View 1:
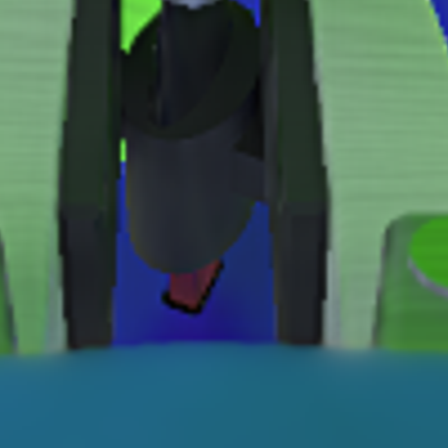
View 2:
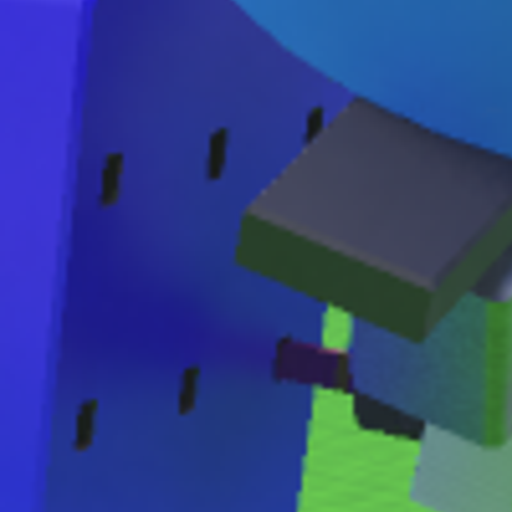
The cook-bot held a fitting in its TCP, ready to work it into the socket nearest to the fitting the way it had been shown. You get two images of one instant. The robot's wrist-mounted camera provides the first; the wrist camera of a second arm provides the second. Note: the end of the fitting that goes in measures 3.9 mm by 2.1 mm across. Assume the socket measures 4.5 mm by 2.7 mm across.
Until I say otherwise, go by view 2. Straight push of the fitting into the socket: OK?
Yes. It's lined up and straight, so push it straight in.
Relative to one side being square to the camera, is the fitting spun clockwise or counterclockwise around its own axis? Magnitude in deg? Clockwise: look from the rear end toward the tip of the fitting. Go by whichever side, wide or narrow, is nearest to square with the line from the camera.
Unclear from this view: probably between 24.0° clockwise and 39.0° counterclockwise. A closer look or another angle would help.
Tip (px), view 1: [193, 281]
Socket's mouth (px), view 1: [192, 281]
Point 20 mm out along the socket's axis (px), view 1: [191, 118]
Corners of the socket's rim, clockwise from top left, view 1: [187, 248], [222, 261], [197, 315], [161, 301]
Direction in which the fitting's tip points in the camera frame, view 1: [-0.01, 0.67, 0.74]
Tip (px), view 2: [283, 358]
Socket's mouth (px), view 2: [282, 358]
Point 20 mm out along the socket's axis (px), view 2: [458, 396]
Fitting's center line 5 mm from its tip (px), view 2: [325, 367]
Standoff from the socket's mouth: 0.2 mm
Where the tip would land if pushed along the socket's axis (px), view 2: [282, 358]
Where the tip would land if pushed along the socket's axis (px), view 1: [193, 282]
